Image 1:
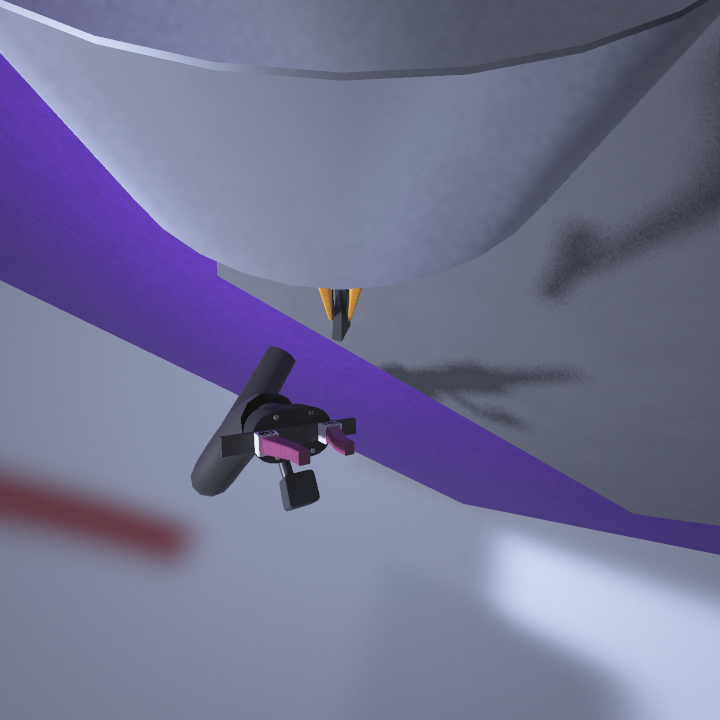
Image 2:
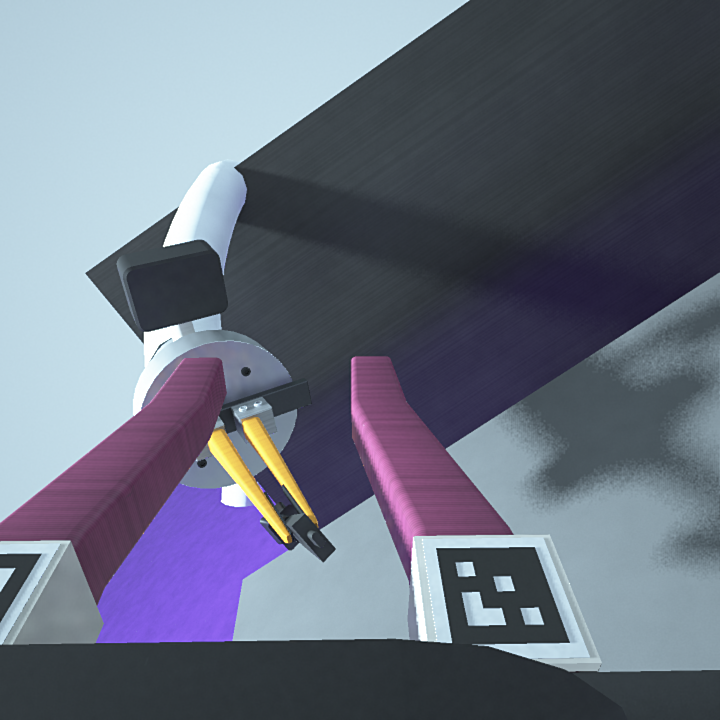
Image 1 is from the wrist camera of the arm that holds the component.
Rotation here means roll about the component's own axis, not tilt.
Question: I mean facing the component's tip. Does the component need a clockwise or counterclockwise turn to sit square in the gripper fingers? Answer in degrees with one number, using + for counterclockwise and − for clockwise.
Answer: -21
